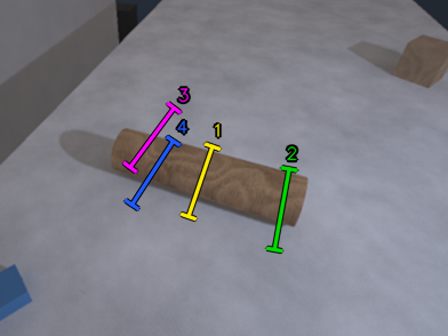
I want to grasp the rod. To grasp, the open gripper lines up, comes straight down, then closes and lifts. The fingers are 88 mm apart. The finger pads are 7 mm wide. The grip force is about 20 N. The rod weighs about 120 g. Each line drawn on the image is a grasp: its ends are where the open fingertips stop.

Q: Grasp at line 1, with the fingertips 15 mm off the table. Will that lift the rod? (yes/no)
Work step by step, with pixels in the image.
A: Open fingertips: (188, 216) and (212, 146)
Way in: clear.
The fingers overlap it by 25 mm from their tips.
Width at the pads: 40 mm
Once gripped, the pads press on it about 5° from head-on.
Weight: about 120 g
Center of mass: (203, 173), 1 mm horizontally from the middle of where it's gripped
The pads can hold that.
Answer: yes
